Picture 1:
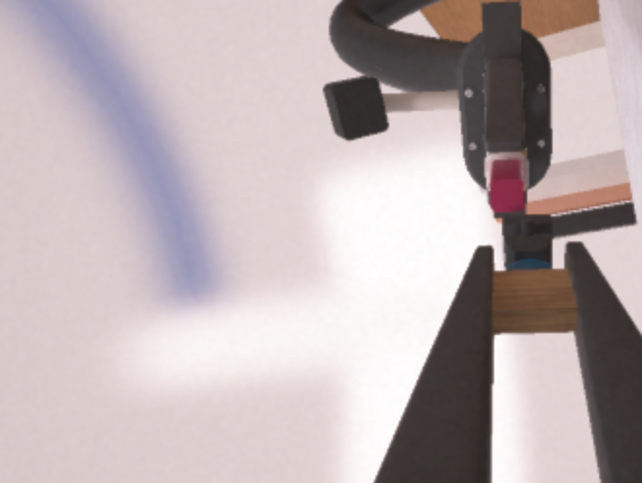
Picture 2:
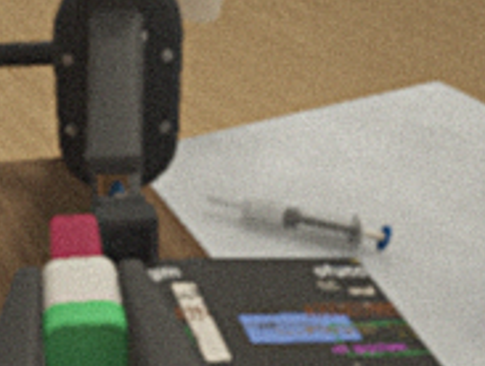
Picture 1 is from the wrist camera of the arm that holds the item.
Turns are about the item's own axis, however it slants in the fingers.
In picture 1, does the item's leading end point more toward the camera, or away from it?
Away
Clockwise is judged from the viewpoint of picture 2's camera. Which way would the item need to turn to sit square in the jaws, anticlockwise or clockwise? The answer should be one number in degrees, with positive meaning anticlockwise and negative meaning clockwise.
0
